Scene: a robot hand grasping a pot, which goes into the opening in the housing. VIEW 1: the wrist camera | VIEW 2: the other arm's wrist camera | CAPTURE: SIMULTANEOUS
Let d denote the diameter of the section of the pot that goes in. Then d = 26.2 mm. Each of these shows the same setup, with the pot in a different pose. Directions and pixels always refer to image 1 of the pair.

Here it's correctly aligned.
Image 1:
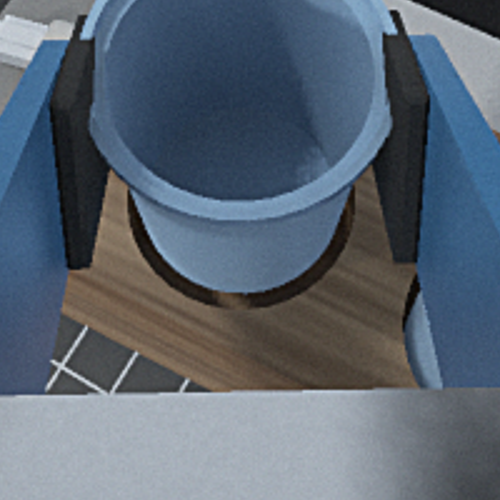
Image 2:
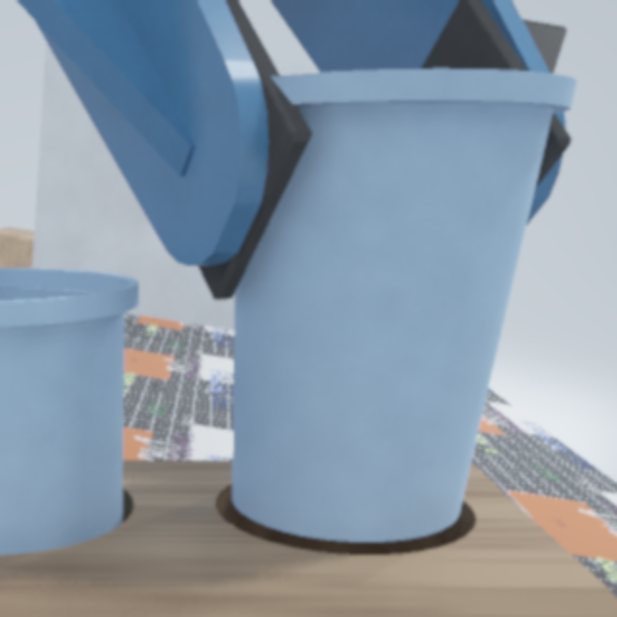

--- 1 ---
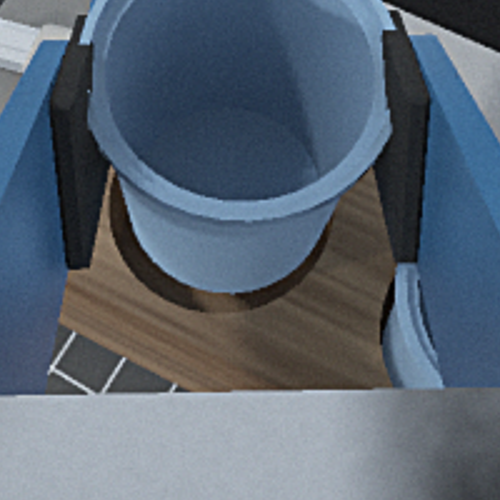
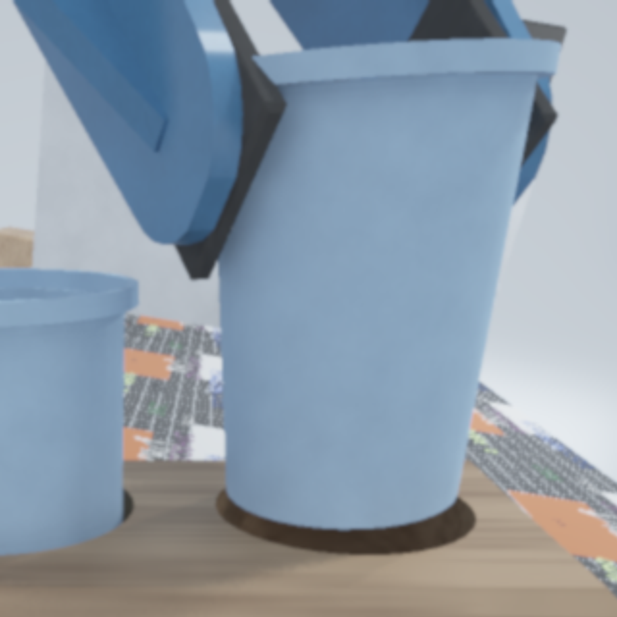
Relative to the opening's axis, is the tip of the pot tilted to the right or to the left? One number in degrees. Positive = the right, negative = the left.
-3
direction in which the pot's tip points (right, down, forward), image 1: [-0.05, 0.37, 0.93]

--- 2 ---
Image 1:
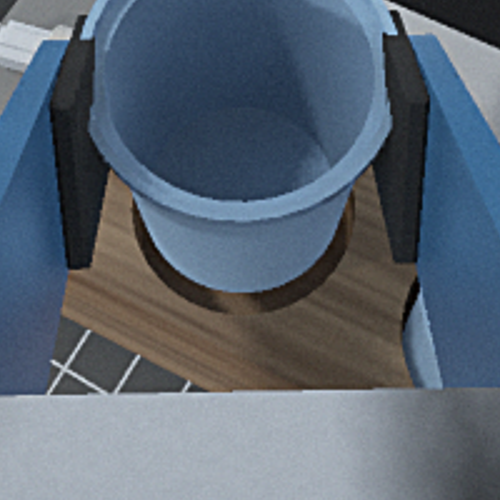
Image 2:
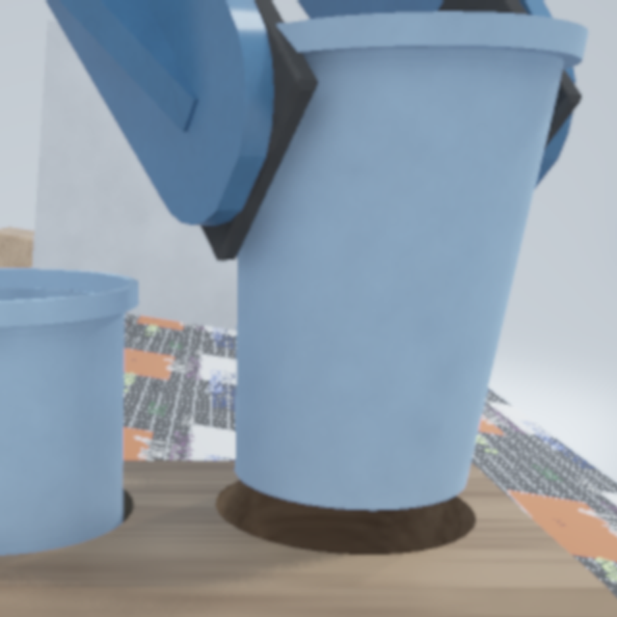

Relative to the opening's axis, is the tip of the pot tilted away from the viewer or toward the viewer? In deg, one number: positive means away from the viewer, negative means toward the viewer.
0

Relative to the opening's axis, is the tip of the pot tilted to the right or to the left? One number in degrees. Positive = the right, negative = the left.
0
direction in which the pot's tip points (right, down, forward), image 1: [0.00, 0.37, 0.93]

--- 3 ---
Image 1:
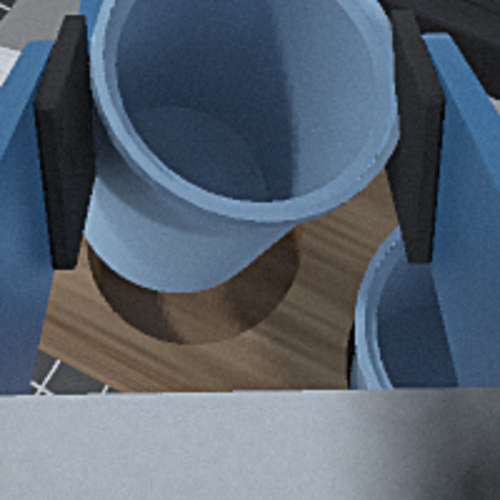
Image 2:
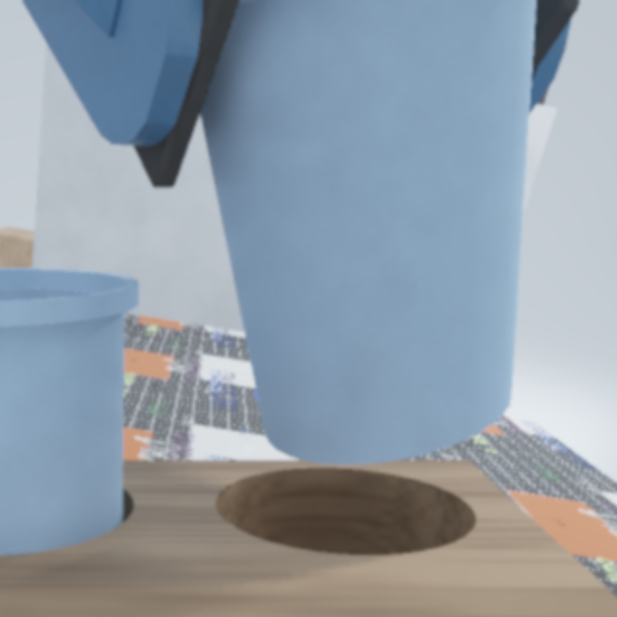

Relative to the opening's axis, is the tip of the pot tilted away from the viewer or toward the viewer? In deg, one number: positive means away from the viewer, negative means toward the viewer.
+3

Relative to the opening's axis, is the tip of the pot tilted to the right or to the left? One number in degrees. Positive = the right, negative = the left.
-15
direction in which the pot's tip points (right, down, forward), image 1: [-0.26, 0.36, 0.90]

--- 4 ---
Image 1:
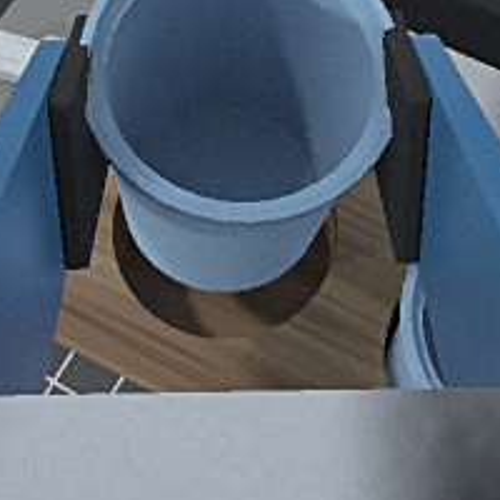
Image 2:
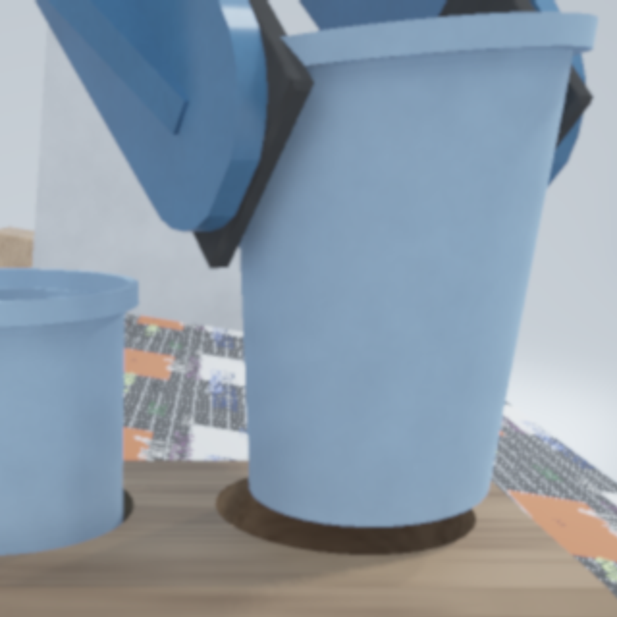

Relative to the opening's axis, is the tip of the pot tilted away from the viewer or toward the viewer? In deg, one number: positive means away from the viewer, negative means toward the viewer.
+1

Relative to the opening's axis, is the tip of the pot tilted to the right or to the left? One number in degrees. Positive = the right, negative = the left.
-4
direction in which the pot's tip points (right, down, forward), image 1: [-0.07, 0.36, 0.93]

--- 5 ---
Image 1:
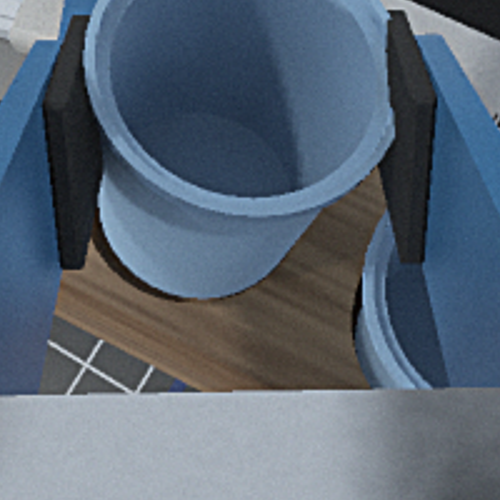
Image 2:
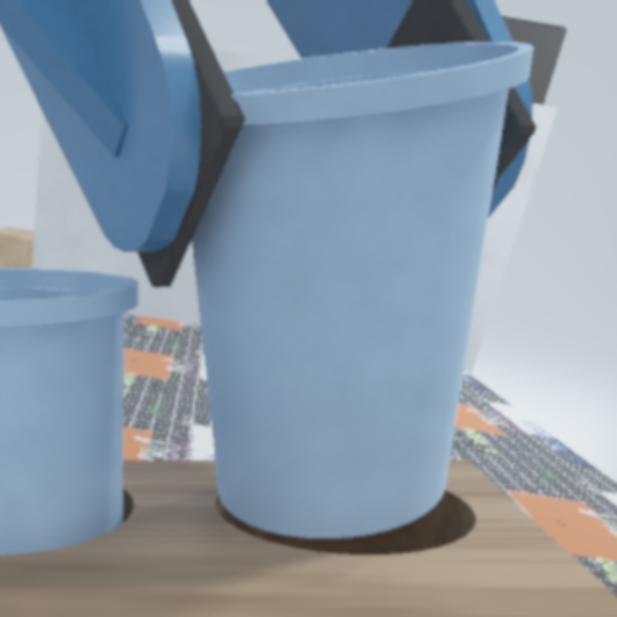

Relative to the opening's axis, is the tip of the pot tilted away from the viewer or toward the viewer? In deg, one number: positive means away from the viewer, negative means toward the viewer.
-3

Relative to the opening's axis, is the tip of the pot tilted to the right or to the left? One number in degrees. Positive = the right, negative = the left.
-10
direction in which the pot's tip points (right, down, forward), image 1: [-0.16, 0.39, 0.91]
